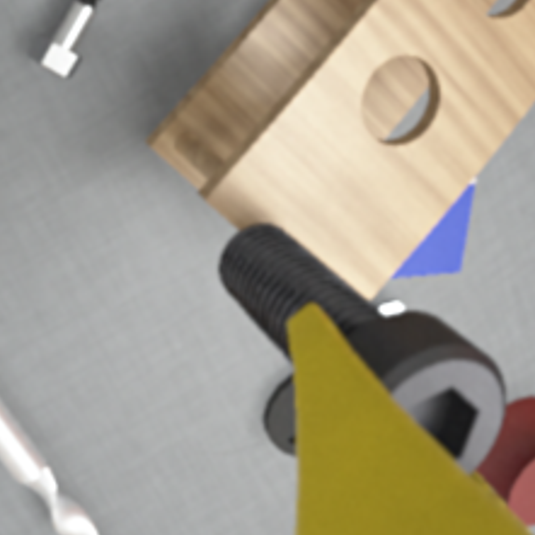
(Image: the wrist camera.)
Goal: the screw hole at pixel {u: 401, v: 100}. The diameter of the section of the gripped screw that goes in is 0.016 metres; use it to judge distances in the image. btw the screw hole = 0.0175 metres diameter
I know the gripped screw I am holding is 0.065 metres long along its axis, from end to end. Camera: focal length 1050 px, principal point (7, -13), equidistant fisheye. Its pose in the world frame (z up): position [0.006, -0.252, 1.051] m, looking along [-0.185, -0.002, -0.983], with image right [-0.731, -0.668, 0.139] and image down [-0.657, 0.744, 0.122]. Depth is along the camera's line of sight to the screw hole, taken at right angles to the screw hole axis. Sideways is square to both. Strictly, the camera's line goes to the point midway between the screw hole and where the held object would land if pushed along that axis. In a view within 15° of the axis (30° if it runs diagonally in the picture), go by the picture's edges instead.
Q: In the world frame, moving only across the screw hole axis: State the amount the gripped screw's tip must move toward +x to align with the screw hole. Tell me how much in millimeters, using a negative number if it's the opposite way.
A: -1.8
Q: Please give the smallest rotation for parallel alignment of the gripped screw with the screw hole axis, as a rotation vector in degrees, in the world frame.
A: [-1, 0, 0]
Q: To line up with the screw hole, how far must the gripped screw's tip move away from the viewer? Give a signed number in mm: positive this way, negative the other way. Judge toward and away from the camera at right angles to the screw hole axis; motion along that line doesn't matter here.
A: 7.2
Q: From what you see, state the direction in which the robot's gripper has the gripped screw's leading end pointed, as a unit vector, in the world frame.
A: [0.01, 0.01, -1.00]
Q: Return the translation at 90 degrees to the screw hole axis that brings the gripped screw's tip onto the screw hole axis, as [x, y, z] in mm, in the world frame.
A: [-1.8, -40.4, 0.0]
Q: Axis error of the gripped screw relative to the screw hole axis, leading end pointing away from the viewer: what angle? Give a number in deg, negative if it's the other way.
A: -0.4
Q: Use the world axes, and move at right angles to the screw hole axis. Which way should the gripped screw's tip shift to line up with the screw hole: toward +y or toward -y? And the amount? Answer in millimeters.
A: -y, 40.4 mm
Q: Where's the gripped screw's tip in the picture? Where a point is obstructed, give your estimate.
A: (256, 261)
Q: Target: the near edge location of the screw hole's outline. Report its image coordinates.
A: (370, 76)
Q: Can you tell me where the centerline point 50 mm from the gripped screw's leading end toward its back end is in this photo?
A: (382, 383)
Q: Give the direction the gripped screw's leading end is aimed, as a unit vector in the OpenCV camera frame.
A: [-0.15, -0.12, 0.98]
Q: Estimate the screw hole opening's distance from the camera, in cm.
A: 20.1 cm
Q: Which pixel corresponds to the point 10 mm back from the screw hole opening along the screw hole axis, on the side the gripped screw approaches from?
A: (428, 113)
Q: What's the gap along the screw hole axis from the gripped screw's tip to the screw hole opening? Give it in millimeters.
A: 1.5 mm
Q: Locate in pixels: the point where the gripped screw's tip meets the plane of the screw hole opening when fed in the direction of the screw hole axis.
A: (253, 258)
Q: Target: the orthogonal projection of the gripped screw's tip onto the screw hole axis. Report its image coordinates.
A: (405, 102)
